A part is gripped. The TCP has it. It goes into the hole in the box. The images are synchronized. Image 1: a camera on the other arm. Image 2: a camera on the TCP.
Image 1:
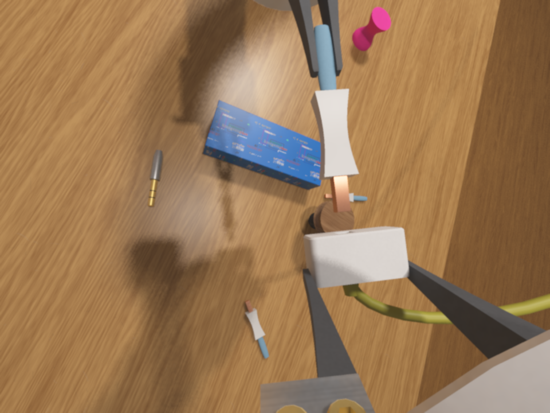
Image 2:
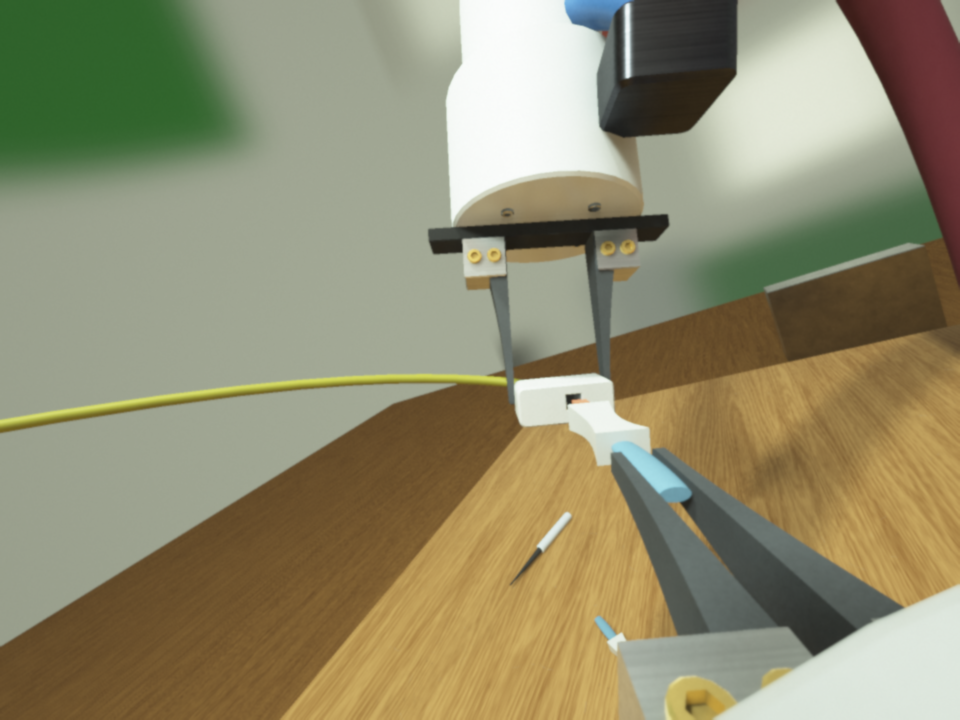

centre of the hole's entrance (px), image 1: [344, 232]
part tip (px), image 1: [342, 211]
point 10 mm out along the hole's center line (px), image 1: [341, 206]
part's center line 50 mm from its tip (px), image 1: [327, 84]
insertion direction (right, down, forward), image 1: [0.10, 0.99, -0.04]
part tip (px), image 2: [579, 406]
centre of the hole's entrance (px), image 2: [574, 401]
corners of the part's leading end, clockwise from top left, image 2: [571, 400], [585, 398], [586, 412], [572, 414]
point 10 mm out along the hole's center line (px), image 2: [580, 407]
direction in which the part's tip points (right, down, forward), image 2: [0.00, -0.10, 0.99]
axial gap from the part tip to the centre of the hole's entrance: 7.9 mm
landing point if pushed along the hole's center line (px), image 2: [574, 401]
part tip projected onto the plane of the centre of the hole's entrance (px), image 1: [344, 232]

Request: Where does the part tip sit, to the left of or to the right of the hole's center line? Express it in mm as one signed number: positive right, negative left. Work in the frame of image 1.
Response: 0.0

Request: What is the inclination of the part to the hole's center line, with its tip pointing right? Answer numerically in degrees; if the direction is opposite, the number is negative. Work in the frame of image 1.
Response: 0

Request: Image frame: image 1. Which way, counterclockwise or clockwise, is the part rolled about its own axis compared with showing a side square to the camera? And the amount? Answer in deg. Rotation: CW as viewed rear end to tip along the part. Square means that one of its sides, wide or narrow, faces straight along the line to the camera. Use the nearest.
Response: Hard to tell from this view: somewhere between 9° counterclockwise and 44° counterclockwise. A closer look or another angle would help.

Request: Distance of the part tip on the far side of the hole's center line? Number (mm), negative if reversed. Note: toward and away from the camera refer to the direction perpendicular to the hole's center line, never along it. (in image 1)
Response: 0.0
